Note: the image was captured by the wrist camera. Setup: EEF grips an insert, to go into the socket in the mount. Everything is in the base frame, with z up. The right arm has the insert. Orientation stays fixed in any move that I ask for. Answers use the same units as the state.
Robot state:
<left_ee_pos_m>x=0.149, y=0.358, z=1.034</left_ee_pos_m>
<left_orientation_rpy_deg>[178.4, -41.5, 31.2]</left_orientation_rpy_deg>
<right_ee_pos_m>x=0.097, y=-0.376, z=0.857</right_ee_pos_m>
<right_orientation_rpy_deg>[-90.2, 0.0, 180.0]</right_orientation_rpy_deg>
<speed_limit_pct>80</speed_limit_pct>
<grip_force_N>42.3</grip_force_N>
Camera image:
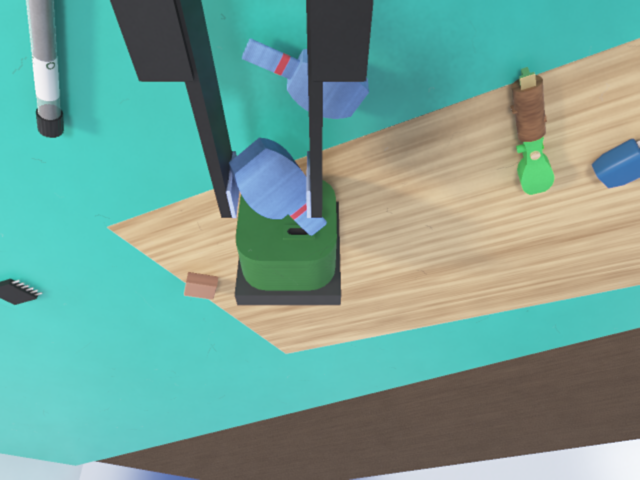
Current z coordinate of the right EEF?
0.857
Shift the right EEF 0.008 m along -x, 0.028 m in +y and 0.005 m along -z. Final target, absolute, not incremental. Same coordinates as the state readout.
x=0.089, y=-0.348, z=0.852
